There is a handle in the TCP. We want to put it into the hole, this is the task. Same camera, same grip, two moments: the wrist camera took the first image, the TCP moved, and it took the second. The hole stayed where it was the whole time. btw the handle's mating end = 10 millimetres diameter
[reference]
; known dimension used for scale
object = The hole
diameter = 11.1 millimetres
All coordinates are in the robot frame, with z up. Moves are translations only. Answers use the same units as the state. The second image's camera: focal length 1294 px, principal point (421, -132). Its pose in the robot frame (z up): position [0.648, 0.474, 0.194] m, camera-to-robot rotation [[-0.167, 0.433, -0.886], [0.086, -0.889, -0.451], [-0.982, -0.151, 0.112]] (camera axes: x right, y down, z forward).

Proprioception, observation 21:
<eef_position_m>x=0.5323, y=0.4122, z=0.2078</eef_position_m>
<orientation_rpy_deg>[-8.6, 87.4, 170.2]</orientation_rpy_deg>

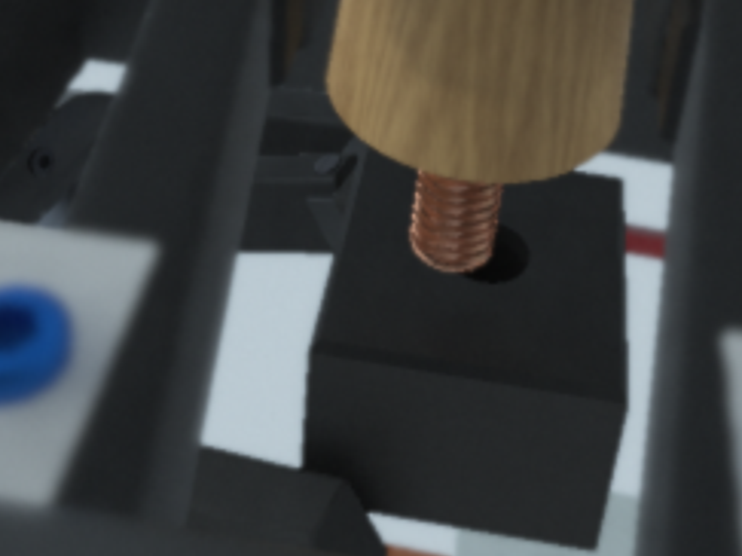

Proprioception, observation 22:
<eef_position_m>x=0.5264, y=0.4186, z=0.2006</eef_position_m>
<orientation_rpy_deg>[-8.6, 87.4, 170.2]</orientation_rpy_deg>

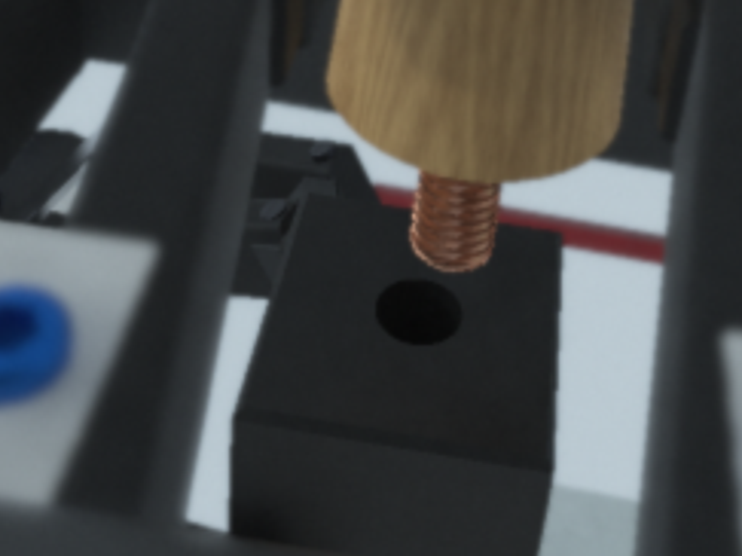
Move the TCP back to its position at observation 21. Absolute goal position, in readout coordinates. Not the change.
x=0.5323, y=0.4122, z=0.2078

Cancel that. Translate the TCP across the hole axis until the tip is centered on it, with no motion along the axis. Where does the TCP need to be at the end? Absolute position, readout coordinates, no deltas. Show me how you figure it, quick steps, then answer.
Now at x=0.5264, y=0.4186, z=0.2006
Move by x=-0.0039, y=0.0000, z=0.0032
x: 0.5264 - 0.0039 = 0.5225
y: 0.4186 + 0.0000 = 0.4186
z: 0.2006 + 0.0032 = 0.2038
=> x=0.5225, y=0.4186, z=0.2038

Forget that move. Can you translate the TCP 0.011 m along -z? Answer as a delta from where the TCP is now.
x=0.0000, y=0.0000, z=-0.0110
